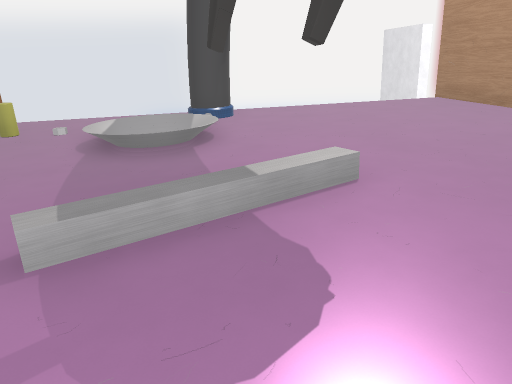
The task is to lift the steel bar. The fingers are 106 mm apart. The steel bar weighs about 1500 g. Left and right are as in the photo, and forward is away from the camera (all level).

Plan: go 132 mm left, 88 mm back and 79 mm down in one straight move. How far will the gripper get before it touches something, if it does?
All the way
